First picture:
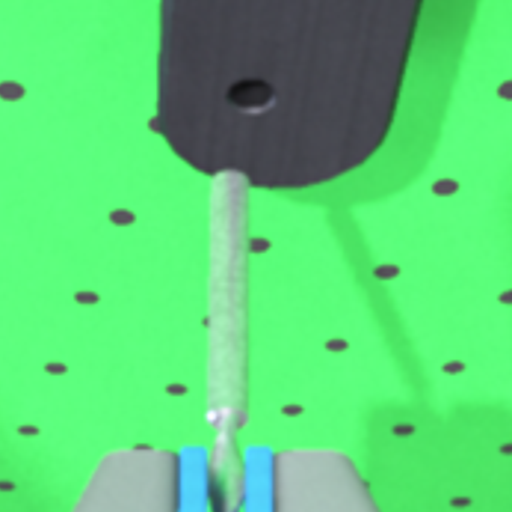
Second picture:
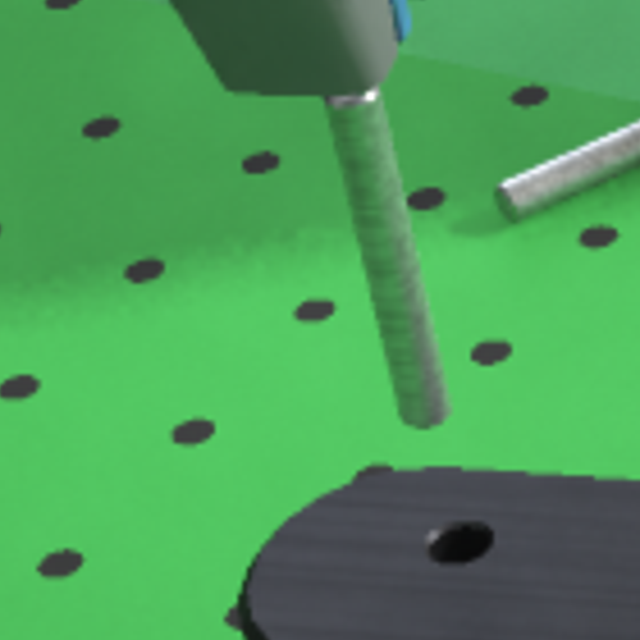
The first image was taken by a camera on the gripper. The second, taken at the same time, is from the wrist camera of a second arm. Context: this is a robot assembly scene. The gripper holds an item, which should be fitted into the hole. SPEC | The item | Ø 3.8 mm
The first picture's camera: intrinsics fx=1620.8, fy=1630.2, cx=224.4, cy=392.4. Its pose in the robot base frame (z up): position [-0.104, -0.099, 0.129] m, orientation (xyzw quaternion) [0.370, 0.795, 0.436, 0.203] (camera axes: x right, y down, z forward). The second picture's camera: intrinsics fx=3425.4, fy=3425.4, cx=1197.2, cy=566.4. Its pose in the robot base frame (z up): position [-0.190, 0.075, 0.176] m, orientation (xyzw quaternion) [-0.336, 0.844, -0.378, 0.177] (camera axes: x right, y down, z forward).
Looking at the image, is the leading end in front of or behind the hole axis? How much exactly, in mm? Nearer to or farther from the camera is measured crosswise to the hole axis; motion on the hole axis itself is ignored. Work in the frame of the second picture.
Behind, 2.3 mm
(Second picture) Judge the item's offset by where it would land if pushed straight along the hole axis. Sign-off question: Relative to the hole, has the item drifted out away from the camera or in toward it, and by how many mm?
Out away from the camera, 2.3 mm
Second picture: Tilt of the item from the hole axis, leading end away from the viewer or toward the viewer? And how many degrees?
Toward, 0.4°
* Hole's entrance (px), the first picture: (251,96)
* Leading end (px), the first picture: (230,180)
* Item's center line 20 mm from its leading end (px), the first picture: (228,351)
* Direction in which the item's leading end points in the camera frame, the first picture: [0.01, -0.84, 0.54]
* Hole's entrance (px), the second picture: (459,542)
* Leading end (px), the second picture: (426,416)
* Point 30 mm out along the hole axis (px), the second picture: (377,203)
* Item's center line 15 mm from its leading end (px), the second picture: (386,243)
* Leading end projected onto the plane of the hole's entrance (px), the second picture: (452,523)
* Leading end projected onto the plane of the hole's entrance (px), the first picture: (230,103)
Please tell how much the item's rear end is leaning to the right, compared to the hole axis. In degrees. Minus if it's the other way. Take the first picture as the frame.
-0.5
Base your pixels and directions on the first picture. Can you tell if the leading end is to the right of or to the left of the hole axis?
Left
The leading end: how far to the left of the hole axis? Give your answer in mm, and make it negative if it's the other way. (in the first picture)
+2.1
